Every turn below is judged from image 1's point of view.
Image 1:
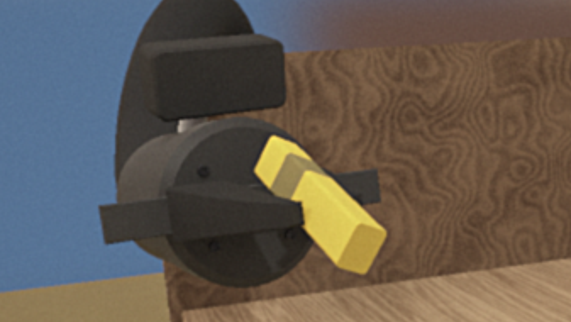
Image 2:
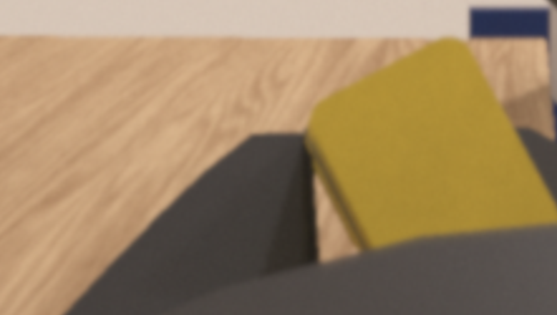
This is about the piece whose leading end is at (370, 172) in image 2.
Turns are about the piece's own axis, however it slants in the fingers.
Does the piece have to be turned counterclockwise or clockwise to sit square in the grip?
Counterclockwise
